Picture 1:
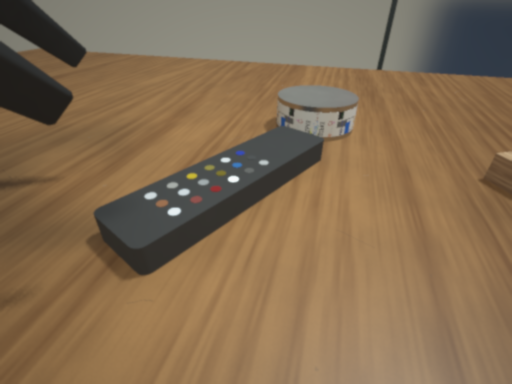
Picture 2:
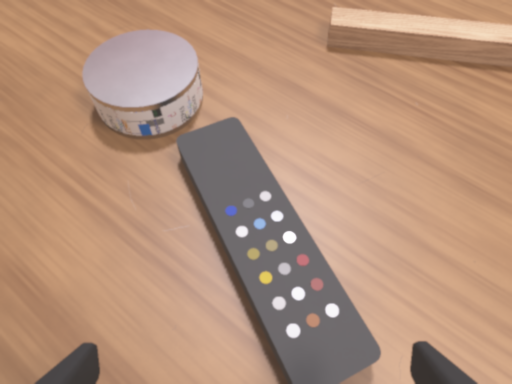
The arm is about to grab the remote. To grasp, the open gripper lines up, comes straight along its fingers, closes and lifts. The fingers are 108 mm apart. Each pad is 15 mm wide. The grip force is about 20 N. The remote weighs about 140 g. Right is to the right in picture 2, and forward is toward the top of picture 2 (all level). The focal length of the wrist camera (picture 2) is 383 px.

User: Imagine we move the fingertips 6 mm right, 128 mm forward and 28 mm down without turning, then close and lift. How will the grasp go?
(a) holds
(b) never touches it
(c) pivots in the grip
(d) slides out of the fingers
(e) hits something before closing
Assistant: b
